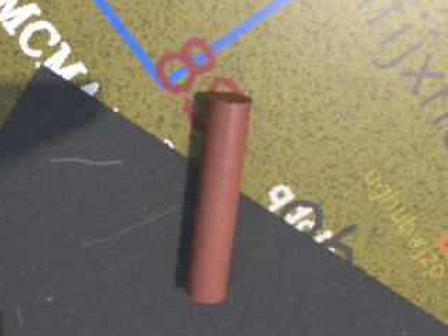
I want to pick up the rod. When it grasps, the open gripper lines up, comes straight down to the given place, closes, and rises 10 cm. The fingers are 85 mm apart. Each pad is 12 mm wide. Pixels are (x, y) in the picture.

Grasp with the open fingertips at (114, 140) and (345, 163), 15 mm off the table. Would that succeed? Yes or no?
No
